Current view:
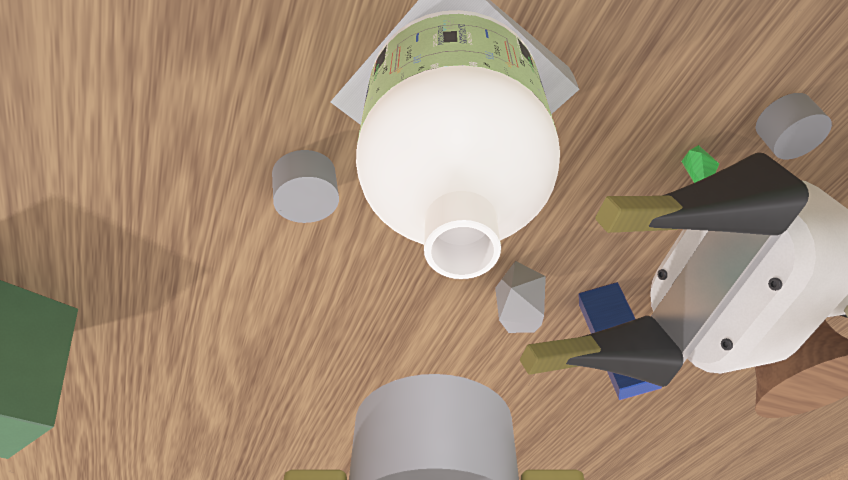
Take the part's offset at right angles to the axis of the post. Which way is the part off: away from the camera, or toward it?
toward
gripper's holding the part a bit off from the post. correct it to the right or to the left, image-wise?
to the right
